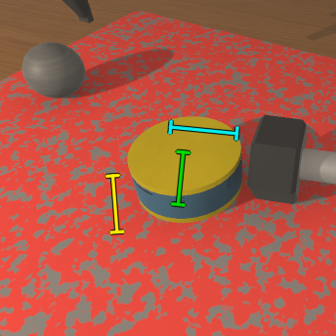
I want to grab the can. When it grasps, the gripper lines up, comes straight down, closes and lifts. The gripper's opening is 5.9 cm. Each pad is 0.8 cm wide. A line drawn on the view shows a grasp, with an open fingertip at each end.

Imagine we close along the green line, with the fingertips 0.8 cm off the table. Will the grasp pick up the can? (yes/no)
no
